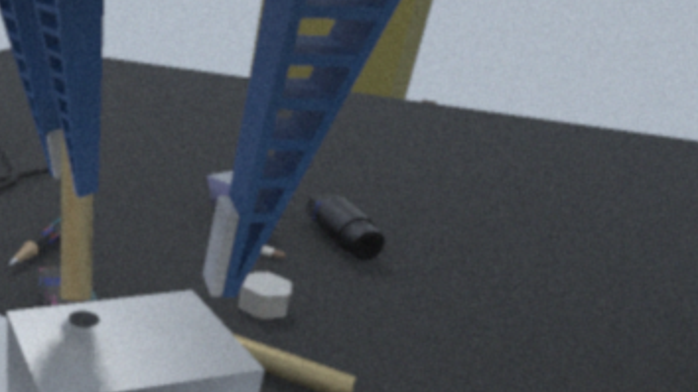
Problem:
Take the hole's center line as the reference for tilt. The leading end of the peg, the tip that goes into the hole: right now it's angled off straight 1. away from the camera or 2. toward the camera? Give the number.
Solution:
2
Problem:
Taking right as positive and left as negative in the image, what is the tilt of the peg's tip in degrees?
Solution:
3°
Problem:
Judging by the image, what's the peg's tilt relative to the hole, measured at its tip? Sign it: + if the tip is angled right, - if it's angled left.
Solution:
3°
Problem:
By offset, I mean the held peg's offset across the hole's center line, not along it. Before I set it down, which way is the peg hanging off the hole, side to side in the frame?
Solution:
Left
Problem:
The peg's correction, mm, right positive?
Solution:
3 mm
